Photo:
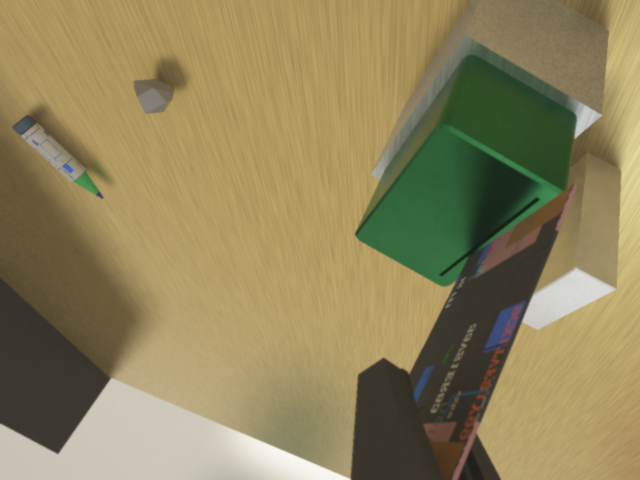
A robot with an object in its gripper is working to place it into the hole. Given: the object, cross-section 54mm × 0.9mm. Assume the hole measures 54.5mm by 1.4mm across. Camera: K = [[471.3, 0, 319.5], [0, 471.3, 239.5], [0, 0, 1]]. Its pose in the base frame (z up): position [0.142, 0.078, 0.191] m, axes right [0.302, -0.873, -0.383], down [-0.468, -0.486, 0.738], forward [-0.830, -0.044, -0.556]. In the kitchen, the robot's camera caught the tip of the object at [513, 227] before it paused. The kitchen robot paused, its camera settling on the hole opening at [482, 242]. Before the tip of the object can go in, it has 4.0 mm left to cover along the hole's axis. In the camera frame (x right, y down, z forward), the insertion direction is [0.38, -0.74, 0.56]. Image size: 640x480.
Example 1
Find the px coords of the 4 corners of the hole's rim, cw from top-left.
[439, 273], [534, 198], [538, 201], [443, 275]
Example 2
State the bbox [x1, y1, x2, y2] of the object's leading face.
[469, 185, 574, 258]
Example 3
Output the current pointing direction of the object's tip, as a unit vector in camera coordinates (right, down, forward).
[0.52, -0.74, 0.43]
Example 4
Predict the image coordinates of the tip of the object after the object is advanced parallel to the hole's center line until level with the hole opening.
[515, 218]
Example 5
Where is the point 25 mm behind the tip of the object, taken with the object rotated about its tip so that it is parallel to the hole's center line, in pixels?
[499, 294]
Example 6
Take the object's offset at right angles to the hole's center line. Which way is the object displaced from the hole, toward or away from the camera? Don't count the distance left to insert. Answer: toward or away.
toward
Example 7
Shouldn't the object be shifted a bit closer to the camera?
No
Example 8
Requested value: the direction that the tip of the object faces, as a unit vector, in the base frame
[0.15, -0.11, -0.98]
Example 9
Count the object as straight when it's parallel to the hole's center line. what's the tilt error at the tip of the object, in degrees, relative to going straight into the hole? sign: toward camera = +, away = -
+4.7°
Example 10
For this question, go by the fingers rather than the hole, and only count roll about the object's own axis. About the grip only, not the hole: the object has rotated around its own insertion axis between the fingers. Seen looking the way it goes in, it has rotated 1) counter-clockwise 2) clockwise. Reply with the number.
1
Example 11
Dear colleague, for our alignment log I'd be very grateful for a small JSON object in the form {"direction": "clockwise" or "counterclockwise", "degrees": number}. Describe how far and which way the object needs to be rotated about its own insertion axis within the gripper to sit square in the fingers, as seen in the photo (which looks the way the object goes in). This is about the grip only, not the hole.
{"direction": "clockwise", "degrees": 27.2}
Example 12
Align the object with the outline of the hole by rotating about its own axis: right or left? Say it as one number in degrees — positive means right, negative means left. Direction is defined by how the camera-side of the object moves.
1.9
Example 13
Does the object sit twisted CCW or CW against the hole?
It sits twisted 1.9° CCW.
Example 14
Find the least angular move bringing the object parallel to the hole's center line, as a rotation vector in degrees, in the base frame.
[6, 9, 0]
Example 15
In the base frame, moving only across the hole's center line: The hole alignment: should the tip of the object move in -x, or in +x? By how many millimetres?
16.4 mm -x
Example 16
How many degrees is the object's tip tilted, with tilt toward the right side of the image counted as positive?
9.5°
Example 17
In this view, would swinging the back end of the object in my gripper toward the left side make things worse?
Yes
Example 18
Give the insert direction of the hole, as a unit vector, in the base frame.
[0.00, 0.00, -1.00]
